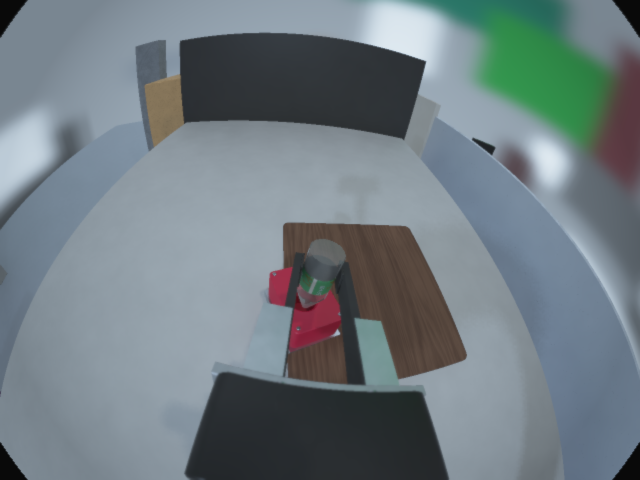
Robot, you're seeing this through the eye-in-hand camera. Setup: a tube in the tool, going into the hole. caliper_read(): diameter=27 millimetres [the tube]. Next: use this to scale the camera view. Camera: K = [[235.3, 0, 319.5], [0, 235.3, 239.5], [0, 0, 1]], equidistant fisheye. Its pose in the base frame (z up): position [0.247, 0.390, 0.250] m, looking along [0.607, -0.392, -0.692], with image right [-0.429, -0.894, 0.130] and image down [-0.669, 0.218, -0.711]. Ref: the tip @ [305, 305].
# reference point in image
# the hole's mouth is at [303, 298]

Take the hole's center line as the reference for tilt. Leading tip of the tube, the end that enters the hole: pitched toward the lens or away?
Toward the lens
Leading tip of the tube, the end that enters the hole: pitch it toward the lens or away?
Away
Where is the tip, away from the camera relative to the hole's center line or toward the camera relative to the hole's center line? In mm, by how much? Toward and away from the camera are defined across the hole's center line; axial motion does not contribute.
19 mm toward
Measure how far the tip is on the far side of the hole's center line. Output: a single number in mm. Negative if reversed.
-19
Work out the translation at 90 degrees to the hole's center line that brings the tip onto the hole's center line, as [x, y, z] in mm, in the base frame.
[17.5, -9.0, -0.7]
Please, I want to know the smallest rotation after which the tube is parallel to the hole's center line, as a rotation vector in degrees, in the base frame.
[-6, -1, 0]
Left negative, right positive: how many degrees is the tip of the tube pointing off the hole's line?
-4°
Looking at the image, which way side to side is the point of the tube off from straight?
Left
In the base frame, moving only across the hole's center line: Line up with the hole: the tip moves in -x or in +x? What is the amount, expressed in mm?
17 mm +x
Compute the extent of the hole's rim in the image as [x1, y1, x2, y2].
[290, 288, 316, 310]
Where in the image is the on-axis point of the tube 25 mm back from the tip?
[312, 288]
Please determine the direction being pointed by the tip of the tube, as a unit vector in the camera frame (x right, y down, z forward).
[-0.28, 0.75, 0.60]
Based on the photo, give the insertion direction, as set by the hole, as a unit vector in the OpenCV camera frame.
[-0.19, 0.72, 0.66]
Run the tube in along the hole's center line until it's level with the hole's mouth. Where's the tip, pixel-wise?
[302, 315]
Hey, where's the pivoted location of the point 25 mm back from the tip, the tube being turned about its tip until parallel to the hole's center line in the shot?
[309, 289]
